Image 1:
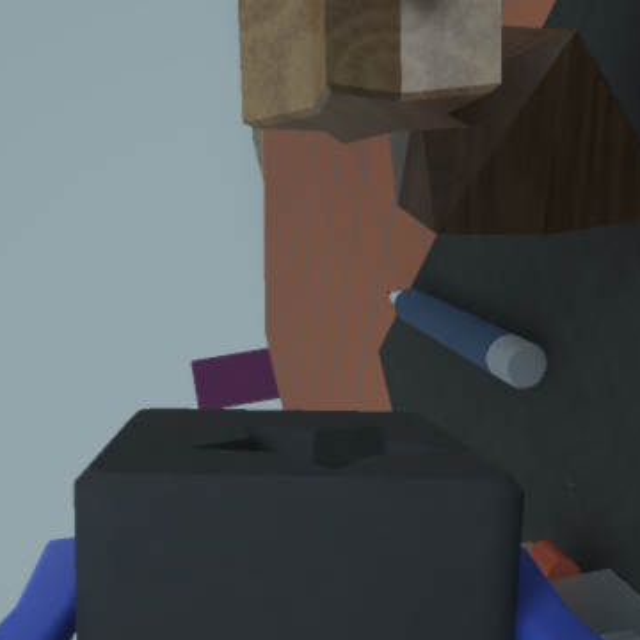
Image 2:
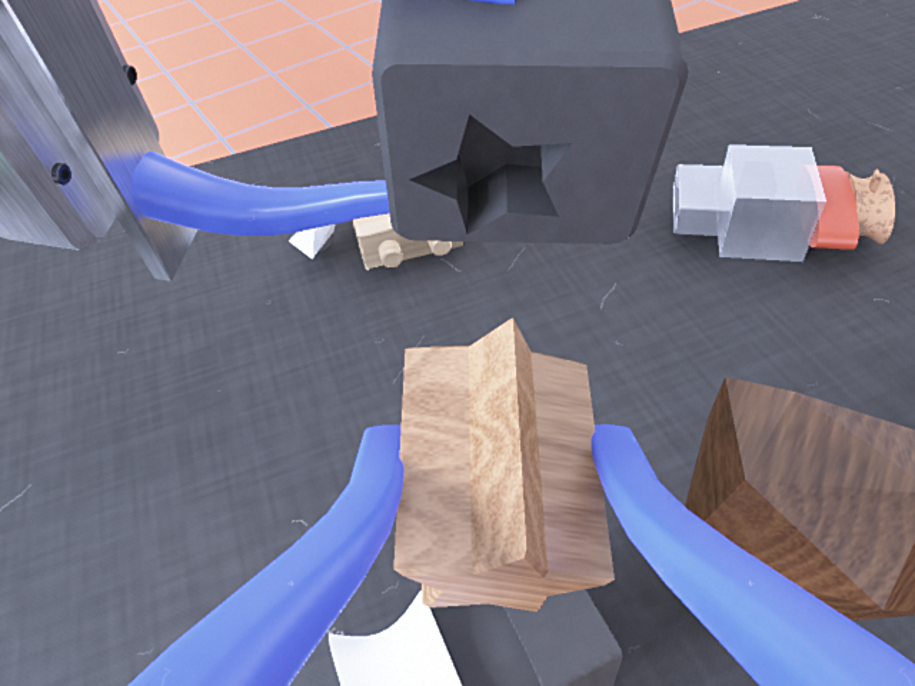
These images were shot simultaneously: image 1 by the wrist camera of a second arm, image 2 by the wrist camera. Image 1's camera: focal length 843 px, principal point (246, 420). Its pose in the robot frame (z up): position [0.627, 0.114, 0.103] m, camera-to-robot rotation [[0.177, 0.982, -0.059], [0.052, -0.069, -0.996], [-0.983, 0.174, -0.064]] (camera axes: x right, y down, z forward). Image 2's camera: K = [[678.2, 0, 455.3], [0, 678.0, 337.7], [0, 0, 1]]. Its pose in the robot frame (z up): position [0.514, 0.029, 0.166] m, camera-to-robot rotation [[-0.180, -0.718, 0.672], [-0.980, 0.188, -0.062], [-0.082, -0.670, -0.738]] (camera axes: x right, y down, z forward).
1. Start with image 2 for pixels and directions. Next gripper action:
Swing the held part's tail end 3.0 degrees away from the viewer, pivoting on its leading end. Roll it 27.3 degrees anticlockwise, as seen from its tail end. Shift the held part 1 mm to the right and 5 mm toward the viewer. Then guide it straight in.
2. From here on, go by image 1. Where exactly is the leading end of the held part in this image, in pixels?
(376, 119)
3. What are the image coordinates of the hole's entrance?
(320, 442)
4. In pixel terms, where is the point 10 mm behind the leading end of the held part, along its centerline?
(375, 31)
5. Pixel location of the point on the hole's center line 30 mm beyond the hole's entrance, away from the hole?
(328, 199)
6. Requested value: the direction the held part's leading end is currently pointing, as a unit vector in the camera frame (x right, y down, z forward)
[0.04, 0.99, 0.12]
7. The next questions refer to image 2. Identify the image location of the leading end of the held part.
(491, 369)
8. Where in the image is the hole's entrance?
(495, 181)
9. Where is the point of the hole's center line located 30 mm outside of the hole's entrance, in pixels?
(495, 306)
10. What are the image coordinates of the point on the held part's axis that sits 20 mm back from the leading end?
(495, 477)
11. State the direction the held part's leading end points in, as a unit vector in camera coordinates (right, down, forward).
[0.00, -0.82, 0.57]
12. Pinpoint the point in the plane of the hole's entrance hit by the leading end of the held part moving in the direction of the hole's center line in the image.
(491, 200)
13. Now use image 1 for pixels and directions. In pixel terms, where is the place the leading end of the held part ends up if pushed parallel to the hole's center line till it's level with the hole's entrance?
(364, 443)
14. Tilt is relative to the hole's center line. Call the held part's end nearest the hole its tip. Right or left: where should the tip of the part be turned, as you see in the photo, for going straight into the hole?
left
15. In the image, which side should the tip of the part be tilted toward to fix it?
Left
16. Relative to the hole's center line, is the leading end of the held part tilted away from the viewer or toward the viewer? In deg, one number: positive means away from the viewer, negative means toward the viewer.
-1.1
